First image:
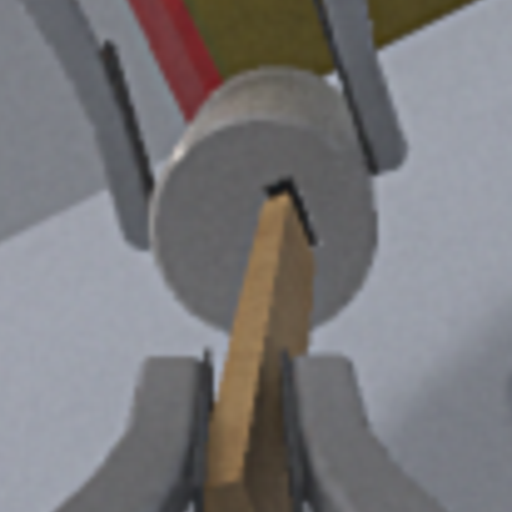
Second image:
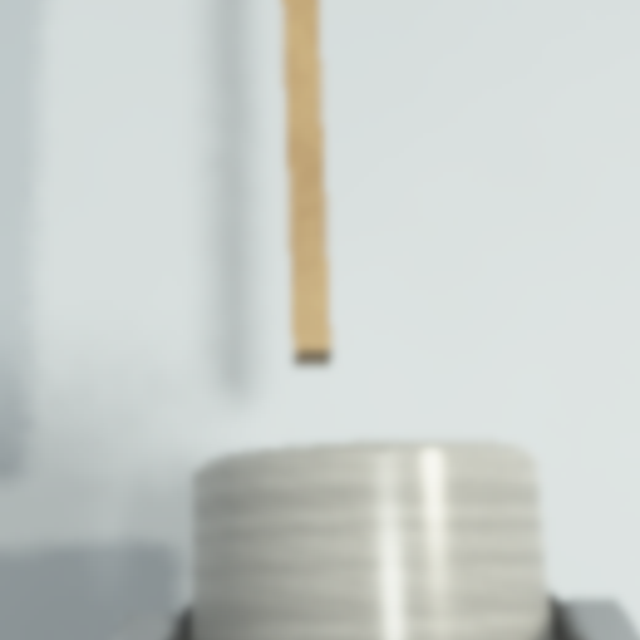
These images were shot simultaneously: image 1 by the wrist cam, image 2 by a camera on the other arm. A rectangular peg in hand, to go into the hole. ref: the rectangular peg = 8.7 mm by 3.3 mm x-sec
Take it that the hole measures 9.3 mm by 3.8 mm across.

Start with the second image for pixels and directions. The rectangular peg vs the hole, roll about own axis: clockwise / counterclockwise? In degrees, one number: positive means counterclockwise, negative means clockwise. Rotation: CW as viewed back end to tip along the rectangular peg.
0

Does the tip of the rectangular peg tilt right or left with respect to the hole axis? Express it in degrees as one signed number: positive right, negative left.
0

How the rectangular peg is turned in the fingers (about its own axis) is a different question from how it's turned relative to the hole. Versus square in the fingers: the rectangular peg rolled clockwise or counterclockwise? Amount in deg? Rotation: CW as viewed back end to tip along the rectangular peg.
21 degrees counterclockwise

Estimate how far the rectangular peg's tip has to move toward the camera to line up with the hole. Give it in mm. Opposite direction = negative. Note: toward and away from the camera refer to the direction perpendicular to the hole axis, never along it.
-0.1

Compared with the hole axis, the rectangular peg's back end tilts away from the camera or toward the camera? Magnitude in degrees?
0 degrees

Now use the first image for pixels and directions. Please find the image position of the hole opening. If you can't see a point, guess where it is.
[291, 216]

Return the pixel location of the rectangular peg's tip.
[289, 231]

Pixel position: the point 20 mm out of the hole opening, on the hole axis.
[284, 258]

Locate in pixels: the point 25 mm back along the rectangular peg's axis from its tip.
[280, 291]

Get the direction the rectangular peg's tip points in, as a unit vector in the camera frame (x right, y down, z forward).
[0.10, -0.08, 0.99]

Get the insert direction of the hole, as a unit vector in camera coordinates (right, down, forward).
[0.10, -0.08, 0.99]

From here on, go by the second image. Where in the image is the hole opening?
[316, 459]

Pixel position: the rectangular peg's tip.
[312, 358]

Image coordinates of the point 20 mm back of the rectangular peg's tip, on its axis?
[304, 137]

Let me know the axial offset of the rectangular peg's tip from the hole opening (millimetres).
8.6

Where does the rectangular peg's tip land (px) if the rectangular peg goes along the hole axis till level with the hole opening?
[315, 459]

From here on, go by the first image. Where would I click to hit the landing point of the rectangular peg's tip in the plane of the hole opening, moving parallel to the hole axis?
[291, 215]
